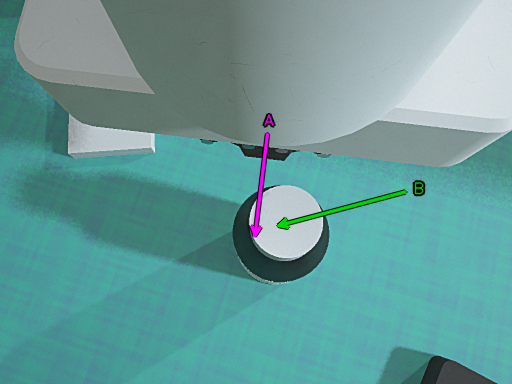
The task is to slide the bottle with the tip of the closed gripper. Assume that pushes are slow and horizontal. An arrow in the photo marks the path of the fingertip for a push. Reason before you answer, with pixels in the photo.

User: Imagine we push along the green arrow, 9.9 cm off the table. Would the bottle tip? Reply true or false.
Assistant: Center of mass: (277, 239)
Path: (405, 192) to (278, 225)
The push is 9.9 cm up, and the edge of the base is 2.2 cm past the center of mass.
Tipping takes table friction over about 0.2, and most tables have more.
Answer: true
